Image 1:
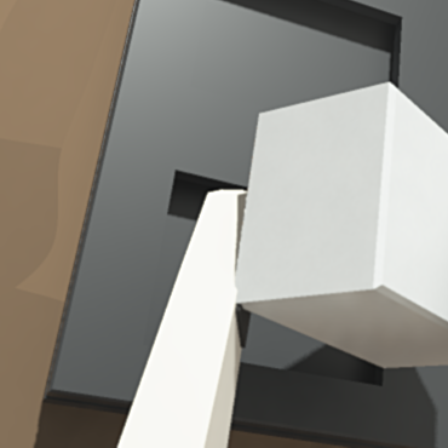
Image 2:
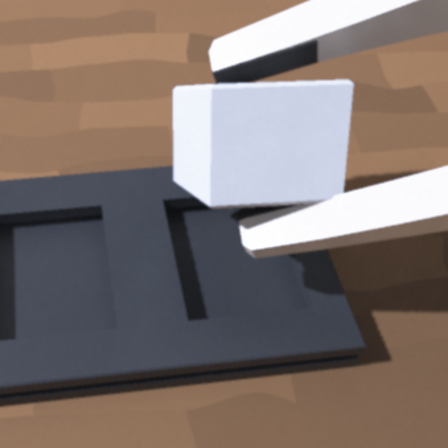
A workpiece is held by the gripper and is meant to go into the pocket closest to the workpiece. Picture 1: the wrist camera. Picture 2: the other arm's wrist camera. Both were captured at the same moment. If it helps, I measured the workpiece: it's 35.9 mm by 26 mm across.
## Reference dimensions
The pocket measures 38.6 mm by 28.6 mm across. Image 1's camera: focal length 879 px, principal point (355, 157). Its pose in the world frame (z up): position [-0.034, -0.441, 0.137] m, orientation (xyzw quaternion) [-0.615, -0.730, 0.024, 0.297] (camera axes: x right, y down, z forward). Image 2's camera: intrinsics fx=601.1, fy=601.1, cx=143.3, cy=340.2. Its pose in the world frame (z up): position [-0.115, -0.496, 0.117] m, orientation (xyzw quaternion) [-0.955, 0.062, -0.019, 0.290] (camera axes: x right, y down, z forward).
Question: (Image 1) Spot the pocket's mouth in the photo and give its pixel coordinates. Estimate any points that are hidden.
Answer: (278, 277)
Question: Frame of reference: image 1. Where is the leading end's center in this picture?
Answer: (321, 249)
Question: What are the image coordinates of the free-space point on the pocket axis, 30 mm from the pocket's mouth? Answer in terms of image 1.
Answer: (354, 212)
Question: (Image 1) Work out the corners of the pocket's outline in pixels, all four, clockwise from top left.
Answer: (175, 169), (391, 221), (382, 386), (142, 344)
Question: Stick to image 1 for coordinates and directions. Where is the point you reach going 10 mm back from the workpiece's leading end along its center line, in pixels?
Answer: (381, 241)
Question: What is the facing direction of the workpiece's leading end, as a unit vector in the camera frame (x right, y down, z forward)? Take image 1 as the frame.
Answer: [-0.84, 0.16, 0.52]
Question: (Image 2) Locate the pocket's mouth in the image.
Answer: (233, 250)
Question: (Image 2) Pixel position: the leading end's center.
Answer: (248, 191)
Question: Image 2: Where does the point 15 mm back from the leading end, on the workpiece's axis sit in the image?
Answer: (251, 117)
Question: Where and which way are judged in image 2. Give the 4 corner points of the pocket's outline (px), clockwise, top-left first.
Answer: (162, 199), (271, 189), (313, 307), (188, 320)
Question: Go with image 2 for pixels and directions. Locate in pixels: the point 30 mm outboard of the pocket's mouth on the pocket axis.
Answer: (252, 147)
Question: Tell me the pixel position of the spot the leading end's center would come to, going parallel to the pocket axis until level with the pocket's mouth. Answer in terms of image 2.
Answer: (237, 248)
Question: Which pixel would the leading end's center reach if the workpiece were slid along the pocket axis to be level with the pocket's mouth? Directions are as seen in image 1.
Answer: (279, 284)
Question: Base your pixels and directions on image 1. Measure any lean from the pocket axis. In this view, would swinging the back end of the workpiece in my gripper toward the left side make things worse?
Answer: No
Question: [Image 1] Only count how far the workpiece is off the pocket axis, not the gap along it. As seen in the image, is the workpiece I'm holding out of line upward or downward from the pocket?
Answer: downward
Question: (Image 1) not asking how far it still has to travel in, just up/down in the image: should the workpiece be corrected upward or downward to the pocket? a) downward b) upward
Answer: b
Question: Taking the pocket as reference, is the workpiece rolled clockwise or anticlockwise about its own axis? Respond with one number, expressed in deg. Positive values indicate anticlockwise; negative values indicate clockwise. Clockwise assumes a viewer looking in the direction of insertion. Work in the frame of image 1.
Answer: +1
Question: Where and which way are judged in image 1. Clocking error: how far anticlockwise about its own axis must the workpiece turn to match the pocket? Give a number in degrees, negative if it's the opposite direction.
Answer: -1
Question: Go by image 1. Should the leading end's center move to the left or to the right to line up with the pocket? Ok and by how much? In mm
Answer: Left, 0.2 mm
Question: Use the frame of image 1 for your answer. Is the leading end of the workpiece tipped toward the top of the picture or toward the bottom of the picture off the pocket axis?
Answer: Up
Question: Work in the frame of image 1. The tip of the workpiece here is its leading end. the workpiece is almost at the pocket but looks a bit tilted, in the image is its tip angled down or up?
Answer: its tip is angled up.
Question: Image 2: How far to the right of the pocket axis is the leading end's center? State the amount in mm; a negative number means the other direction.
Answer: +1.0
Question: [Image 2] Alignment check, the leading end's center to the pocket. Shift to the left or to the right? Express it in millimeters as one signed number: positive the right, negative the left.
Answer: -1.0
